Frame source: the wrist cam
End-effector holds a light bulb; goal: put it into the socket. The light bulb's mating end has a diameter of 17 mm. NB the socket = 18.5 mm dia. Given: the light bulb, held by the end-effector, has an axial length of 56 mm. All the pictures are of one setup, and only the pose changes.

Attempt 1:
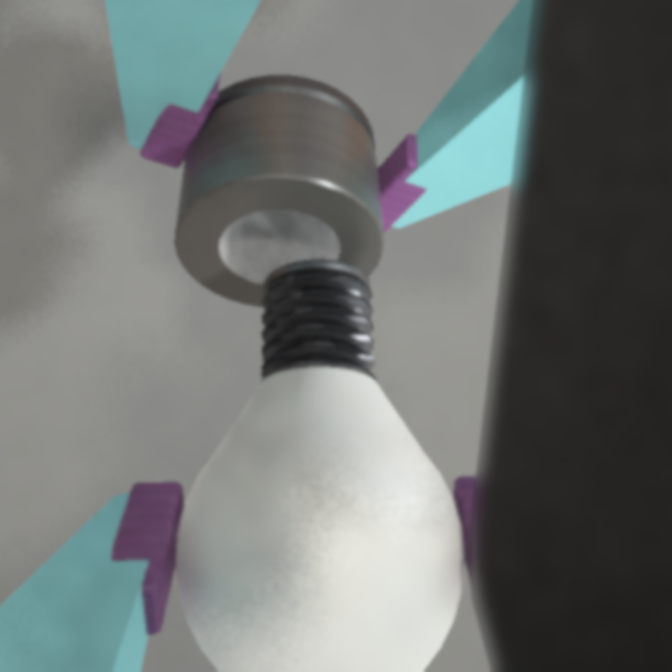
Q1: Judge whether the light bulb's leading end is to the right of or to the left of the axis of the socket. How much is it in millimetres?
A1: 5.7 mm right
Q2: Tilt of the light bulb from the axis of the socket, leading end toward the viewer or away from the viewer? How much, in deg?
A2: 9° toward
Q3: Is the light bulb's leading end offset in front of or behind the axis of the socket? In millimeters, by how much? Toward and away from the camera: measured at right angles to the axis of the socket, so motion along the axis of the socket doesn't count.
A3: 3.5 mm behind
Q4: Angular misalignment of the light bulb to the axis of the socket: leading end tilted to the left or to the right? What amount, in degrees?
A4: 0°
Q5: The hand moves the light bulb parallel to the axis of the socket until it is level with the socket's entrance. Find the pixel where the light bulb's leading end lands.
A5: (316, 263)

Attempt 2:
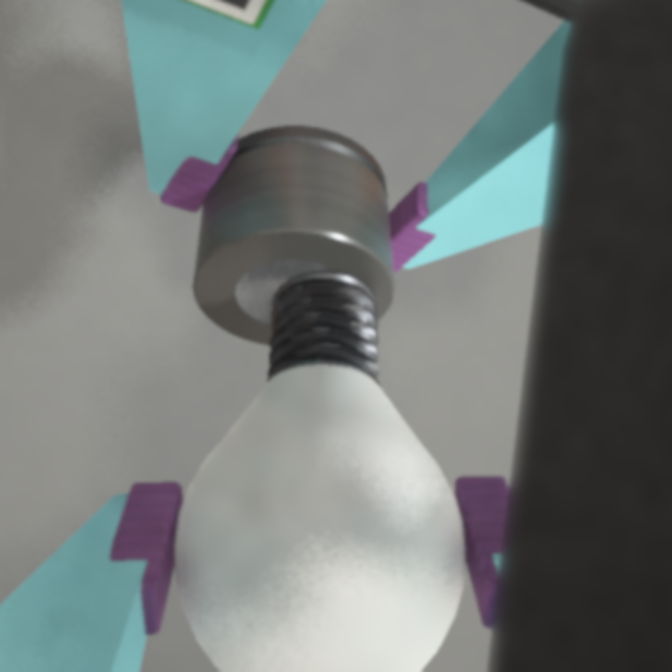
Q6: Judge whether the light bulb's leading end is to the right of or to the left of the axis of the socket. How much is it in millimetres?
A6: 4.9 mm right
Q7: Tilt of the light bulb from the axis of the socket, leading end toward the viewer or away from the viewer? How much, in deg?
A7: 0°
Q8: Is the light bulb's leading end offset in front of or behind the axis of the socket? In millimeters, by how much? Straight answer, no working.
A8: 0.7 mm behind
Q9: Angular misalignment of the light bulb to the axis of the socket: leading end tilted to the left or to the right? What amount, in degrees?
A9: 1° right
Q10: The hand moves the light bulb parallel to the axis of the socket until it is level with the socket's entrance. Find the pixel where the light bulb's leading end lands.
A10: (324, 298)

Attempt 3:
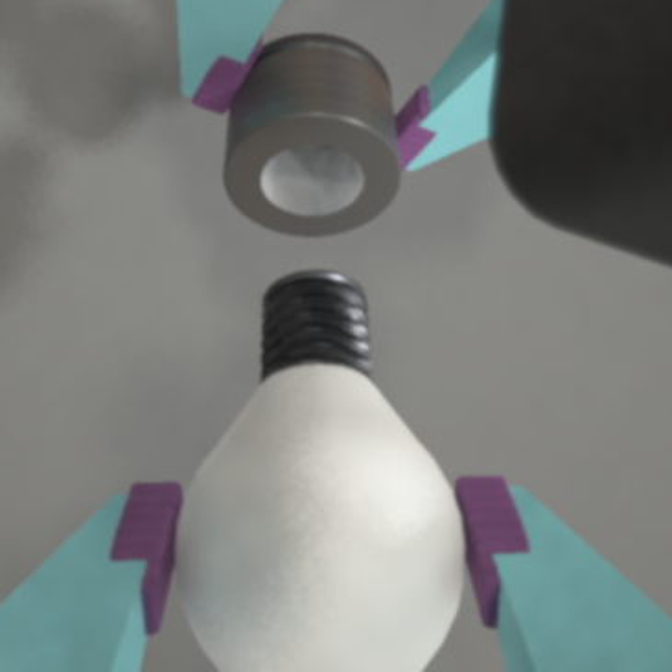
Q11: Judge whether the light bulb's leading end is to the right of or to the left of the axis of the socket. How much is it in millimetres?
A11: 0.0 mm
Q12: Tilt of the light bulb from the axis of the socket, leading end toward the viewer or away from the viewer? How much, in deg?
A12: 0°
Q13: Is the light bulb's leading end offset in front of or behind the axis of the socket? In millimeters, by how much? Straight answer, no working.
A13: 0.0 mm
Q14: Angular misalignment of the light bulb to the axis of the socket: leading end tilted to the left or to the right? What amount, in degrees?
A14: 0°
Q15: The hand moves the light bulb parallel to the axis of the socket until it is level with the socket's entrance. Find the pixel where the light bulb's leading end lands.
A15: (312, 181)

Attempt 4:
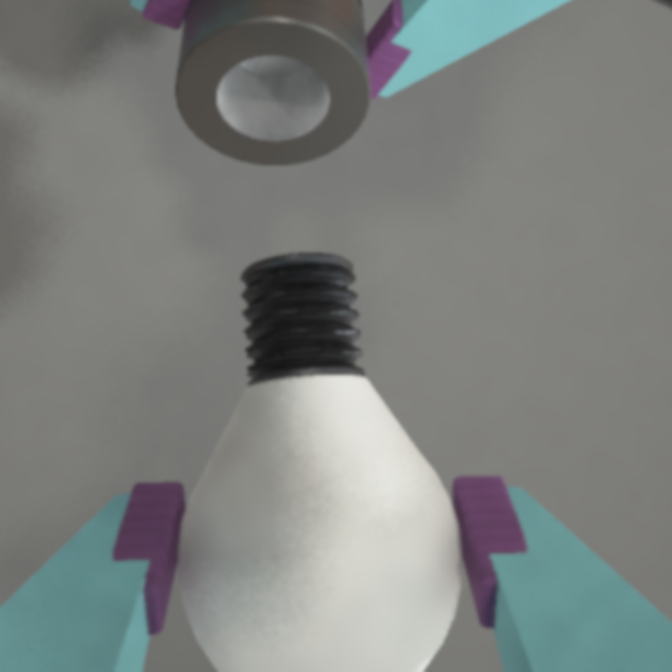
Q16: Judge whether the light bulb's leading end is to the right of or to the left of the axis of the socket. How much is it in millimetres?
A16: 3.9 mm right
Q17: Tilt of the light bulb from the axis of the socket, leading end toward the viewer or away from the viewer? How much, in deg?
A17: 19° toward
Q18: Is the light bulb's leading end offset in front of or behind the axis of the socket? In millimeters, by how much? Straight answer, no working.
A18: 5.2 mm behind
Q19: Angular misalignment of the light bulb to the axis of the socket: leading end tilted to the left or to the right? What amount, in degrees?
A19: 4° left
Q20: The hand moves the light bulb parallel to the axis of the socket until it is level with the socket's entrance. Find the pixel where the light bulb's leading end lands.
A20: (296, 124)

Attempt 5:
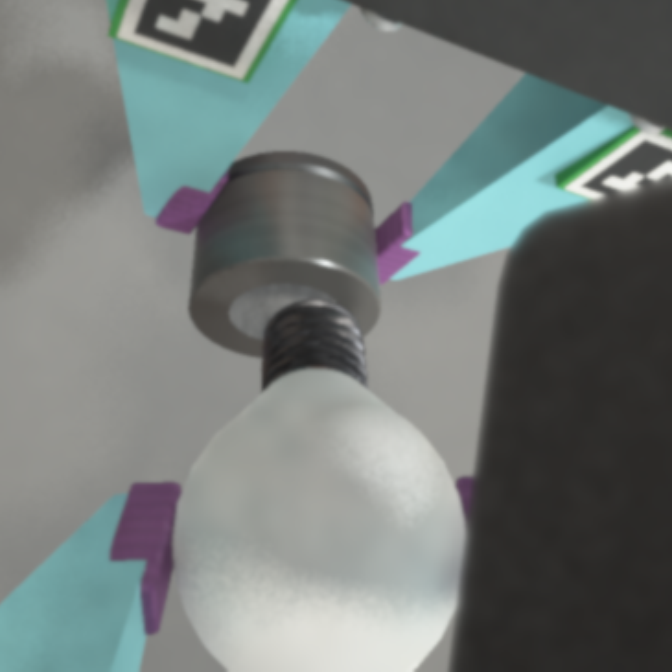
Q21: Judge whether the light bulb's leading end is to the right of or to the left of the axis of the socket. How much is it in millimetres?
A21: 4.7 mm right
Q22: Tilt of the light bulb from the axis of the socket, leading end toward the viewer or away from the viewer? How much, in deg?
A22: 19° away
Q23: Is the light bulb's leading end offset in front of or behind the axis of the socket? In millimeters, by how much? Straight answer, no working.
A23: 2.5 mm behind
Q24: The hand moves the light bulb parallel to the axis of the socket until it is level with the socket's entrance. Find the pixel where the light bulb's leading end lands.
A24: (312, 322)

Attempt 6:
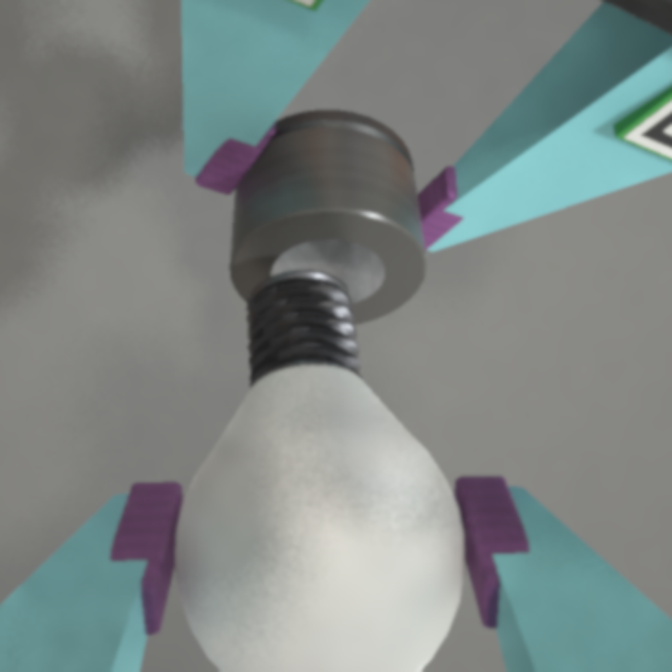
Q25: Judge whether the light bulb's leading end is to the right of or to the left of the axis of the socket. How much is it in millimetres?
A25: 4.8 mm left
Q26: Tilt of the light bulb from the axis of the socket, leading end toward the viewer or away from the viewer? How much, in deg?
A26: 0°
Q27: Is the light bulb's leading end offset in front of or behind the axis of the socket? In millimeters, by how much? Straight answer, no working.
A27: 0.2 mm in front
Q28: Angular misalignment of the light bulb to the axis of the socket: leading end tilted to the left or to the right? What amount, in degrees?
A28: 4° left
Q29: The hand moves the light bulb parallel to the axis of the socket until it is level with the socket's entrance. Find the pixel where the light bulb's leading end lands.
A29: (298, 275)

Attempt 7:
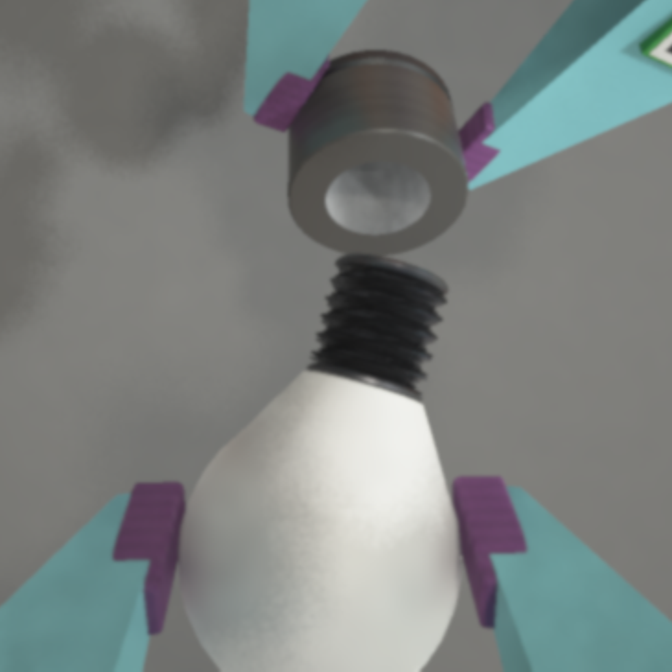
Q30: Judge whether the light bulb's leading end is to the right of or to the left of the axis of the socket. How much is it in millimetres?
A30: 1.2 mm right
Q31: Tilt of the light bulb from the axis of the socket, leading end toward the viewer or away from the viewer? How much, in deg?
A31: 25° toward
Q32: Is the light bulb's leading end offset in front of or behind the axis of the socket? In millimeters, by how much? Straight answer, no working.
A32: 12.3 mm in front
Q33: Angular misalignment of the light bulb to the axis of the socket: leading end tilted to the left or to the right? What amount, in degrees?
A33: 20° right
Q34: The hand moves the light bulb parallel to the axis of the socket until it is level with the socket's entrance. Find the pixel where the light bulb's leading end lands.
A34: (379, 147)

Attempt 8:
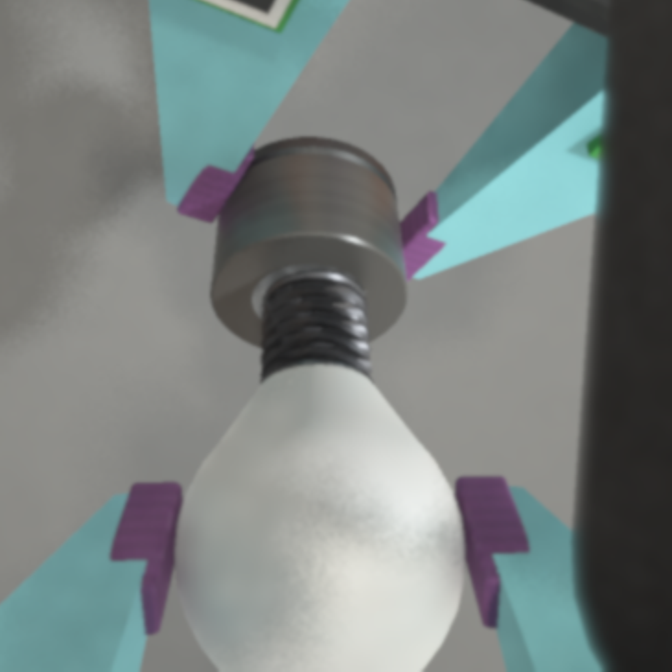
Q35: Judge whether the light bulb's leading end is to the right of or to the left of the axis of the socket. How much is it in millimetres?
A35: 0.9 mm right
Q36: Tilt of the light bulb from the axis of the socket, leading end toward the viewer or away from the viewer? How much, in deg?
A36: 3° toward
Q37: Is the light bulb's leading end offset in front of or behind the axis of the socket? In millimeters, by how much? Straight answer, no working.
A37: 2.3 mm in front
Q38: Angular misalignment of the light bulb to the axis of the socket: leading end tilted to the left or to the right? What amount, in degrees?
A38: 0°
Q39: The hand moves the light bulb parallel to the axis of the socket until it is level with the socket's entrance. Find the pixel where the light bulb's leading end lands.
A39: (314, 292)
